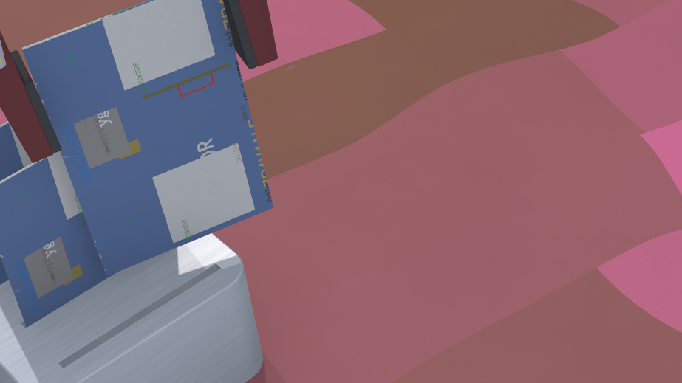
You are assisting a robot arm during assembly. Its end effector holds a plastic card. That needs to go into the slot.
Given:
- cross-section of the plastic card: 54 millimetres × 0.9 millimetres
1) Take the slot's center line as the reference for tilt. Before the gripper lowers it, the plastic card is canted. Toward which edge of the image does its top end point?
Left
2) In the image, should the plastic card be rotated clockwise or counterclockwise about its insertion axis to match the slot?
counterclockwise
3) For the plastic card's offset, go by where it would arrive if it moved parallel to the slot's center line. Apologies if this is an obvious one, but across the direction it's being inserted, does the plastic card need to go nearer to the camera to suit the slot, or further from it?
nearer
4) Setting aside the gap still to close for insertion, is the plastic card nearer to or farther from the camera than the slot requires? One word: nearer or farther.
farther
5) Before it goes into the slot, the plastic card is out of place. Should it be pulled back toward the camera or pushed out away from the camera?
Pulled back
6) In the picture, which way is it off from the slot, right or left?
right
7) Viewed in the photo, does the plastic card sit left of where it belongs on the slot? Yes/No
No
